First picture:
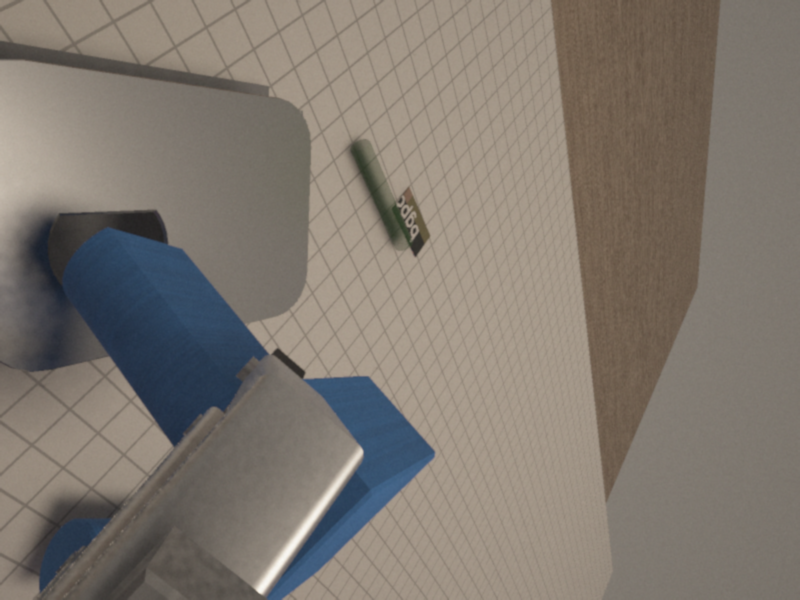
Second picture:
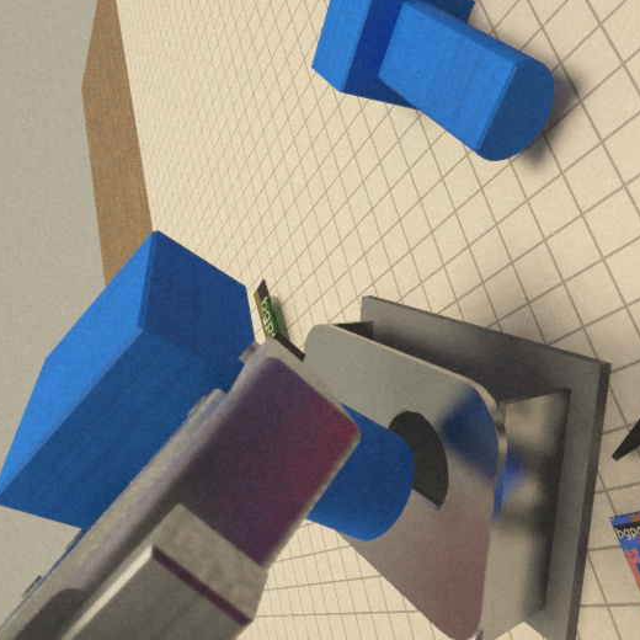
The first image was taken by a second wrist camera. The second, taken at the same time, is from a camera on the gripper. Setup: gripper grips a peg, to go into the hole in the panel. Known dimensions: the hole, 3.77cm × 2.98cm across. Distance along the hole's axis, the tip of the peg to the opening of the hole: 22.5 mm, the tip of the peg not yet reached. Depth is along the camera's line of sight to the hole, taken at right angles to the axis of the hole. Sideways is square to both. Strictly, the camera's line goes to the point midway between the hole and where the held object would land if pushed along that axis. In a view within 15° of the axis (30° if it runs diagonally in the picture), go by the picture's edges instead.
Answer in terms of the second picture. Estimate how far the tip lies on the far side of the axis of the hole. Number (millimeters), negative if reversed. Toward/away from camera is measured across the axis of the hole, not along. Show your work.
The second picture: tip at (375, 485), hole at (412, 461)
The first picture: tip at (124, 261), hole at (113, 247)
Let g be the gap along the axis, d the offset away from the second picture's camera, and s the offset downward in the second picture
s ≈ 4.0 mm
In the second picture it looks 14.2 mm out along the axis: 0.8 g + 0.6 d - 0.01 s = 14.2
In the first picture it looks 3.1 mm across the axis (down is positive): -0.83 d - 0.56 s = 3.1
Solving: g = 22.6 mm, d = -6.4 mm
Answer: -6.4
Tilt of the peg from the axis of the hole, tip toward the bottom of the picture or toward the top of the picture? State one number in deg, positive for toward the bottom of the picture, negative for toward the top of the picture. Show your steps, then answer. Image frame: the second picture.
Tip at (375, 485)
50 mm back along its center line: (258, 429)
If it were straight, that would be at (232, 529)
The difference has a component of 87.6 px toward the top of the picture
At about 3.61 px/mm, that's 87.6 / 3.61 = 24.3 mm
Its rear end leans asin(24.3 / 50) = 29° that way, so its tip points toward the bottom of the picture
Answer: 29
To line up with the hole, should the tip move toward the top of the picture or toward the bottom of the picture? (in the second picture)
Up
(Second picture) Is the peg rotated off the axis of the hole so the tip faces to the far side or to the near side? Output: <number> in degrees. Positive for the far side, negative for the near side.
16
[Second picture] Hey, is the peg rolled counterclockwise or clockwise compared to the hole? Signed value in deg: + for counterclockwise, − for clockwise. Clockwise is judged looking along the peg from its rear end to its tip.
-24
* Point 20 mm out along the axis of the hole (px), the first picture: (144, 257)
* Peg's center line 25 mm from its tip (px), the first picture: (169, 320)
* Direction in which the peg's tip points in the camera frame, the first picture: [-0.66, -0.69, 0.30]
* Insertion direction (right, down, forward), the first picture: [-0.79, -0.21, 0.58]
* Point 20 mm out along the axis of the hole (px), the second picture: (369, 474)
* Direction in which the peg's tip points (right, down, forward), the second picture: [0.66, 0.52, 0.54]
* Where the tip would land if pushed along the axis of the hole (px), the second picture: (425, 469)
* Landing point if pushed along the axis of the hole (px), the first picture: (89, 249)
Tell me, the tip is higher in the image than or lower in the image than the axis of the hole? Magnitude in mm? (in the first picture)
3.2 mm lower
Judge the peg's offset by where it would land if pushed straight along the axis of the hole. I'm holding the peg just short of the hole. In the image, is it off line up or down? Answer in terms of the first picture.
down
